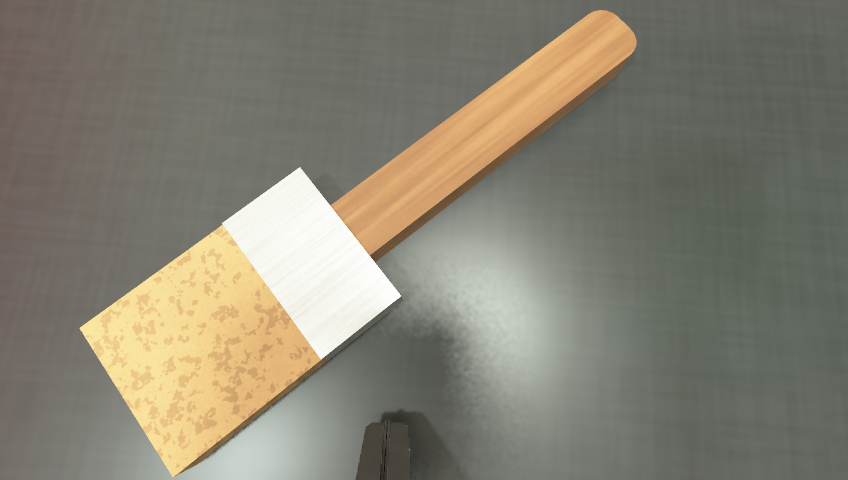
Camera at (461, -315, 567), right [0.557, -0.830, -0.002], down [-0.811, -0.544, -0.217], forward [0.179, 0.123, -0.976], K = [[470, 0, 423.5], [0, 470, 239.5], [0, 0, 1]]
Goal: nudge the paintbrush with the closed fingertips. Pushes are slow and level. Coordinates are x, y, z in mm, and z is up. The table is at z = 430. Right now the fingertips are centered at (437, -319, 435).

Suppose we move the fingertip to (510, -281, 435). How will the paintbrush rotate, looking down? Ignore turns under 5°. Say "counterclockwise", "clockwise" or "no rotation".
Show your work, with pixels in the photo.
The push goes from (388, 431) to (422, 142).
In the photo, it goes mostly up.
The center of mass is at (349, 237).
The push's line passes right of the center of mass.
Pushing up, right of the center of mass, turns it counterclockwise.
Answer: counterclockwise
